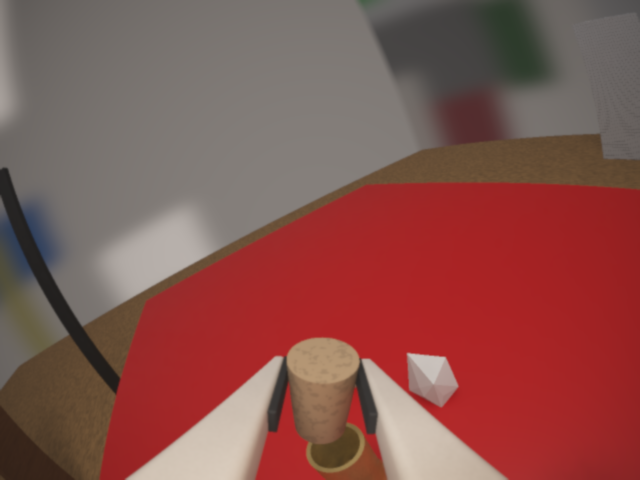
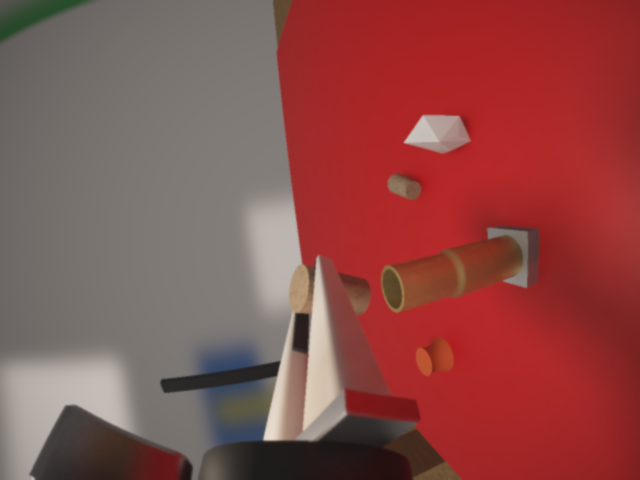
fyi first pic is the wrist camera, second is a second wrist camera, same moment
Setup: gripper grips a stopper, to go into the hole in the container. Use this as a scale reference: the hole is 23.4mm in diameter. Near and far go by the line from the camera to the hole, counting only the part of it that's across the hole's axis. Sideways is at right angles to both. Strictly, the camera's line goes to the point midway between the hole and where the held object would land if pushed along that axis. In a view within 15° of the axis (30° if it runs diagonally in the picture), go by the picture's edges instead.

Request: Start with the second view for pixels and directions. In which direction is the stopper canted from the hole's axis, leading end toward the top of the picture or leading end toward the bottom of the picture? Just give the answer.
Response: Down

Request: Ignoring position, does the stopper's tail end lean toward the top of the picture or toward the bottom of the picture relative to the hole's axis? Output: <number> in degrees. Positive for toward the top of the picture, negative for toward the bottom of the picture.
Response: 16

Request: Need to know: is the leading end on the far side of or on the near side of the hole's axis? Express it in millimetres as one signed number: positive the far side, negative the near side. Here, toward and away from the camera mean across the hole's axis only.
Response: -1.5

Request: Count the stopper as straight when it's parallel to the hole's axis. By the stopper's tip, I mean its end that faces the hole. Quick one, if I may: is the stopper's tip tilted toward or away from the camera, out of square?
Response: Away

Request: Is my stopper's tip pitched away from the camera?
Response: Yes.
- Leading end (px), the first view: [320, 424]
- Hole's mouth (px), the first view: [334, 446]
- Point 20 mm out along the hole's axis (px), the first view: [317, 424]
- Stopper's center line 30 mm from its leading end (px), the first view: [322, 371]
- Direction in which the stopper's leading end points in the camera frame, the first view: [-0.03, 0.95, 0.30]
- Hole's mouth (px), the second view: [391, 289]
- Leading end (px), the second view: [359, 296]
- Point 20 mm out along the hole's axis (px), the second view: [359, 296]
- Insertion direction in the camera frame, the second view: [0.96, -0.16, 0.24]
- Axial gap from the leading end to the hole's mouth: 20.6 mm
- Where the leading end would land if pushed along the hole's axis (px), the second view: [393, 288]
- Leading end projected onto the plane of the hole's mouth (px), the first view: [337, 447]

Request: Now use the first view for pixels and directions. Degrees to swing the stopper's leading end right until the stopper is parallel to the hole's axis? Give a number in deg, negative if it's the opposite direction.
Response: 21
